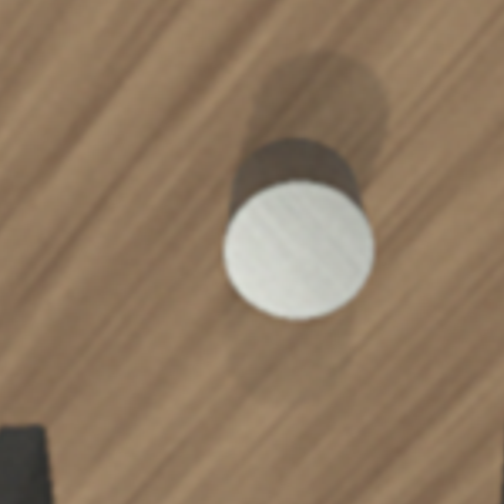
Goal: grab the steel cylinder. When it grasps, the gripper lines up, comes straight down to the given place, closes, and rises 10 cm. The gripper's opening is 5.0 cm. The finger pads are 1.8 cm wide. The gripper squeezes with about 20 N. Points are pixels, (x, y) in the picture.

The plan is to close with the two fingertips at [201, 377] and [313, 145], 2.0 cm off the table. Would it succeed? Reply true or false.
true
